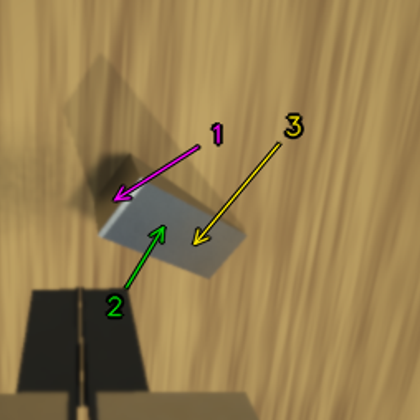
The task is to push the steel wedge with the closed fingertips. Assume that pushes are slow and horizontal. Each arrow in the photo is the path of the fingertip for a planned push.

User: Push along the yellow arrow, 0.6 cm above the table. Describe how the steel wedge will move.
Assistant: It slides, and turns clockwise by about 40° (seen from above).
